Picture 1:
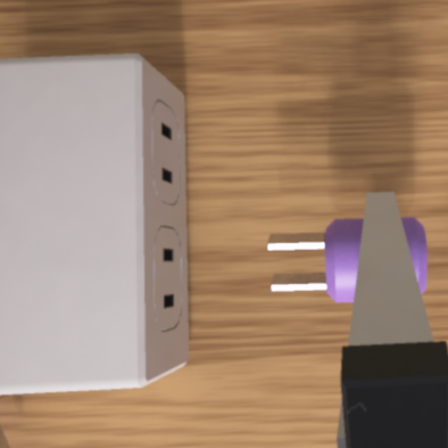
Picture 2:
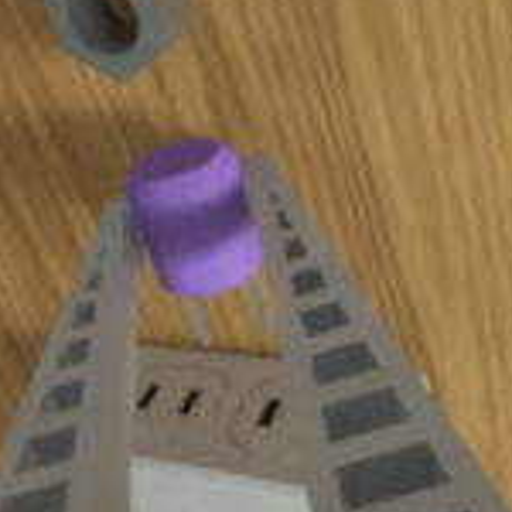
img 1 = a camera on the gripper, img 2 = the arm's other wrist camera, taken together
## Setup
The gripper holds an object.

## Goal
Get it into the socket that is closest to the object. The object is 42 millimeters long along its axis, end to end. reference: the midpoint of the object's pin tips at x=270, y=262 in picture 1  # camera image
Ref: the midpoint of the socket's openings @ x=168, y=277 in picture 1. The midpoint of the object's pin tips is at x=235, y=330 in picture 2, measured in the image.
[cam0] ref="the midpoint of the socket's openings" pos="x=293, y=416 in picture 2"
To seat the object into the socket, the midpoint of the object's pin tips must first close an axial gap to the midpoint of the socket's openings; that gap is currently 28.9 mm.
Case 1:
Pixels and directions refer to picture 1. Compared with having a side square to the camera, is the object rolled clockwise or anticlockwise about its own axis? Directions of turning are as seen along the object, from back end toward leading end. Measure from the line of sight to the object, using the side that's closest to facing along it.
Anticlockwise
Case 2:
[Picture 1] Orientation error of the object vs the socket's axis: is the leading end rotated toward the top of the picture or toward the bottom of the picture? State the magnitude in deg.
Up, 1.2°
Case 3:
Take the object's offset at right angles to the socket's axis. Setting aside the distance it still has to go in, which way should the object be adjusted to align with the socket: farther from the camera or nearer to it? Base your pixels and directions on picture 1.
Farther
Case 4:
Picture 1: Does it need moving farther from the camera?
Yes.
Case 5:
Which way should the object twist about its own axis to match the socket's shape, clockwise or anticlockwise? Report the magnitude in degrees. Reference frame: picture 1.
Clockwise, 30.2°
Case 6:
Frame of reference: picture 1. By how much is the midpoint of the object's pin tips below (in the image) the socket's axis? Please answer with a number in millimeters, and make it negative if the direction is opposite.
-3
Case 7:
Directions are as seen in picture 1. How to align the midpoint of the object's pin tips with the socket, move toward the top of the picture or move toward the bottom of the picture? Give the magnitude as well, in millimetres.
Down, 3 mm
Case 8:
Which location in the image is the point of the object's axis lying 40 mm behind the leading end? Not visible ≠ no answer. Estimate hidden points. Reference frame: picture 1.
x=416, y=258
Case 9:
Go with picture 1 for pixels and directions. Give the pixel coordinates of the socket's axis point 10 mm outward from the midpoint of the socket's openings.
x=204, y=276
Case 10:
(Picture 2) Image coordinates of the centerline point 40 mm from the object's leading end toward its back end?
x=178, y=168
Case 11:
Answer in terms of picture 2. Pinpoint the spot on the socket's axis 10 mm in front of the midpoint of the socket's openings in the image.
x=281, y=383
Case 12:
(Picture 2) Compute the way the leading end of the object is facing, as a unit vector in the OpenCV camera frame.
[0.29, 0.87, 0.39]
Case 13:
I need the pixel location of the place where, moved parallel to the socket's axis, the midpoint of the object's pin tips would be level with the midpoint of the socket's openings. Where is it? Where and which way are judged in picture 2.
x=275, y=428
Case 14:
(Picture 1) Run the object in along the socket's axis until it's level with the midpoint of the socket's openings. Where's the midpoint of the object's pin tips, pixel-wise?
x=163, y=267
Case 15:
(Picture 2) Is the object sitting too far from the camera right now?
No
